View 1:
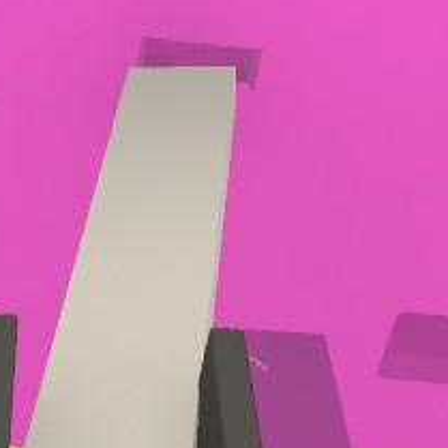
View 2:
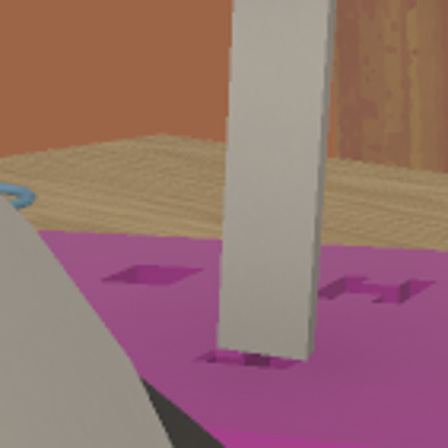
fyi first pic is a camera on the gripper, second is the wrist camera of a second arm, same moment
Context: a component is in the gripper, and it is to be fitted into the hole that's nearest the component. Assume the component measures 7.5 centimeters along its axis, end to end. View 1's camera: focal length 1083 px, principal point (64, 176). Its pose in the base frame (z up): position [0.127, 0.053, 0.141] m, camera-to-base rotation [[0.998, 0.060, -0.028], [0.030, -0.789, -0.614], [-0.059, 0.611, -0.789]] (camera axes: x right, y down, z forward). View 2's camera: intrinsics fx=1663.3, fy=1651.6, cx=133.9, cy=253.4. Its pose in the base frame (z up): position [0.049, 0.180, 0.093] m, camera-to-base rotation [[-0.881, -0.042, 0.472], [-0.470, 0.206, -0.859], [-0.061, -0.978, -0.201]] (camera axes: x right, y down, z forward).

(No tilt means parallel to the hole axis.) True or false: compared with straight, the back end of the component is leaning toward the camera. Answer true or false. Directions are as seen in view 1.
true
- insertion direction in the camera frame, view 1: [0.06, -0.61, 0.79]
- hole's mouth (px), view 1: (193, 93)
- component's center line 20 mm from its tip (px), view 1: (166, 214)
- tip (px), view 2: (273, 339)
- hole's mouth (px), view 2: (261, 351)
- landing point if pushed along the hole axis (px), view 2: (273, 348)
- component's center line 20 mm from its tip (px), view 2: (281, 196)
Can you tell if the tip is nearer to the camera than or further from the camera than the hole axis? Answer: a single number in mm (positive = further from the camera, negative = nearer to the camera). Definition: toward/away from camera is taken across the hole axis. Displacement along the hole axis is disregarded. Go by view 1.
+2
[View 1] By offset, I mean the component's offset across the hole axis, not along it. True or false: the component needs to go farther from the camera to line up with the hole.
False
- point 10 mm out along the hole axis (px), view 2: (258, 279)
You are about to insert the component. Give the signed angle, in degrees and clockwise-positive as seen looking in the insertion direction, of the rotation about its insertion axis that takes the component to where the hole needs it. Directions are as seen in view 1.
+11°
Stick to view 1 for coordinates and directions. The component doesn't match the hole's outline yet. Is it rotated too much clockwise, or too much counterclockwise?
It's rotated too much counterclockwise.
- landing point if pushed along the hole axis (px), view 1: (183, 106)
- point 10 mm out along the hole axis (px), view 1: (196, 144)
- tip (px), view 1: (184, 112)
